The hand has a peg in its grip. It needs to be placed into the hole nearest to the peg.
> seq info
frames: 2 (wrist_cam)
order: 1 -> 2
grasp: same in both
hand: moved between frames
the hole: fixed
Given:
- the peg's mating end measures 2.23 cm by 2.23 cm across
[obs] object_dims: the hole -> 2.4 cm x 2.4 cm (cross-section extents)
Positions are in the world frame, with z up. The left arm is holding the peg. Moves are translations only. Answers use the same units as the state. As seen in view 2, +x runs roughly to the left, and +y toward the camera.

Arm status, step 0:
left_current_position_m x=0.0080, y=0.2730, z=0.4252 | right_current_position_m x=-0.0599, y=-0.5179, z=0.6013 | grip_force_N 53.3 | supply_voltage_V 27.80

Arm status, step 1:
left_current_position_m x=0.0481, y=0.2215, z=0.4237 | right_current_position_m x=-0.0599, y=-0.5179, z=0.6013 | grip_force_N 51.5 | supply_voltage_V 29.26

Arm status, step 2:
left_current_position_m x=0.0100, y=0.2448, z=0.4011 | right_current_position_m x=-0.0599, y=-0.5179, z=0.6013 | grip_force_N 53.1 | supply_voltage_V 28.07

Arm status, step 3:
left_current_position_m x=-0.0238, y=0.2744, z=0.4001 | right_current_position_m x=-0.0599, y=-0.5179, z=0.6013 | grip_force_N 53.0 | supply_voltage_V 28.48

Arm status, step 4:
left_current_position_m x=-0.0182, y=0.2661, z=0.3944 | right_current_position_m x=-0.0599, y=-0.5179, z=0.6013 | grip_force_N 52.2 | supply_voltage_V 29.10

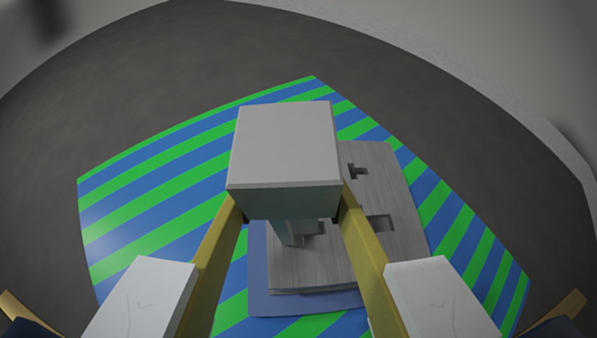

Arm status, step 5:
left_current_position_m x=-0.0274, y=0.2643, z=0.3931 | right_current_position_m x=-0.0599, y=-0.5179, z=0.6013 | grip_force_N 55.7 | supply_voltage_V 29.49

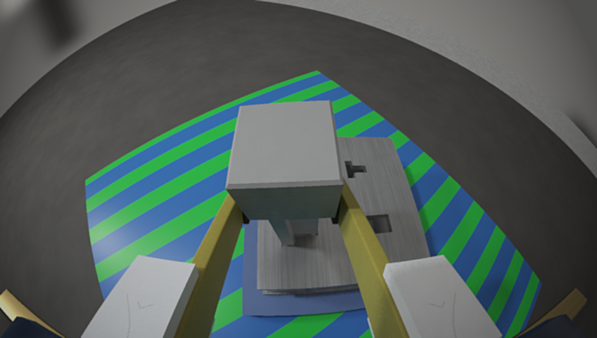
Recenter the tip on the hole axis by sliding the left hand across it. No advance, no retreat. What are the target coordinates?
x=-0.0273, y=0.2643, z=0.3931
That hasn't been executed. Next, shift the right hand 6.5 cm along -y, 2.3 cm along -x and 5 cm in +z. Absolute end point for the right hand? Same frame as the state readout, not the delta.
x=-0.0829, y=-0.5829, z=0.6513
